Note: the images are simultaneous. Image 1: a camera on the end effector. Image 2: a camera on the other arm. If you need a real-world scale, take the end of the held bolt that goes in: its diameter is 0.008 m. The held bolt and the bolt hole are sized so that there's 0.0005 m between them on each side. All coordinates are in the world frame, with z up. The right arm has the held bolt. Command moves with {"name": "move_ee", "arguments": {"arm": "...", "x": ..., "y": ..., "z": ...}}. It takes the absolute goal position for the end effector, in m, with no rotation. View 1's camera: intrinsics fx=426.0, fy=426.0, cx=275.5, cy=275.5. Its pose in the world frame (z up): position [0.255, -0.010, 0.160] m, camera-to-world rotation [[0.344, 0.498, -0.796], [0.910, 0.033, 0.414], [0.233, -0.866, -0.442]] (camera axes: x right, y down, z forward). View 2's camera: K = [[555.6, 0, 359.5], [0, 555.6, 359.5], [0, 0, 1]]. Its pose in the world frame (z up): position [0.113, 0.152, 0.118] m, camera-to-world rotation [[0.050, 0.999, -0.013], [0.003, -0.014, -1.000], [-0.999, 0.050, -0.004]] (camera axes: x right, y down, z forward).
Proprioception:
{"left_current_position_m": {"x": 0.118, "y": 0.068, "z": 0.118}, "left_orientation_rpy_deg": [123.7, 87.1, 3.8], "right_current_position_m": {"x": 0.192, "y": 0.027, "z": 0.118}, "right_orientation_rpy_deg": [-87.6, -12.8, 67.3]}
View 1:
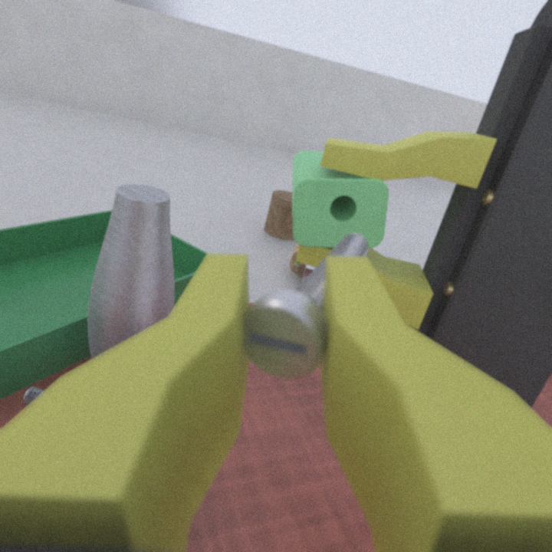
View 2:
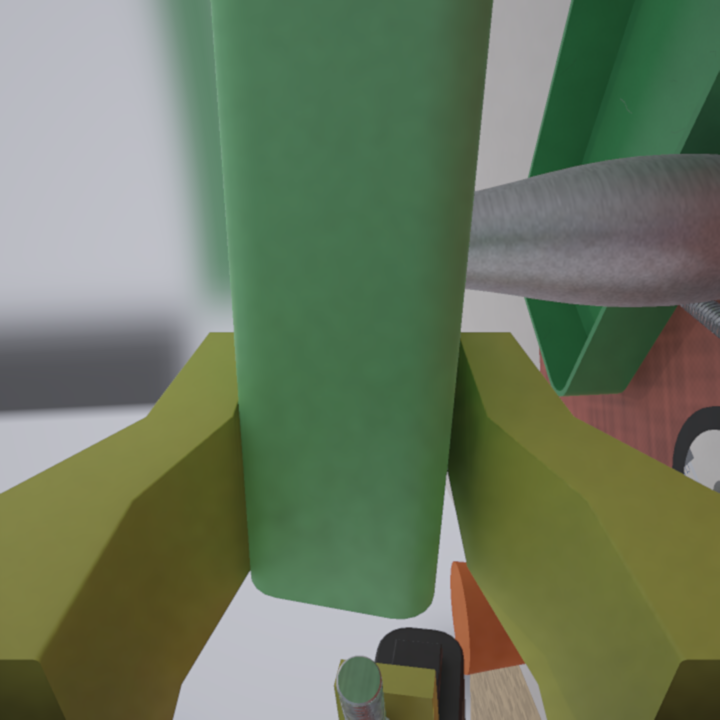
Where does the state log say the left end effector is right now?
{"x": 0.118, "y": 0.068, "z": 0.118}
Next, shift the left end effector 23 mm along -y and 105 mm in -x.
{"name": "move_ee", "arguments": {"arm": "left", "x": 0.013, "y": 0.045, "z": 0.118}}
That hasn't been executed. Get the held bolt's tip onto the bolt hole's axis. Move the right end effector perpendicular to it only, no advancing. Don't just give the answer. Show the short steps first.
Now at {"x": 0.192, "y": 0.027, "z": 0.118}
Move by {"x": 0.000, "y": 0.000, "z": 0.003}
x: 0.192 + 0.000 = 0.192
y: 0.027 + 0.000 = 0.027
z: 0.118 + 0.003 = 0.121
Answer: {"name": "move_ee", "arguments": {"arm": "right", "x": 0.192, "y": 0.027, "z": 0.121}}
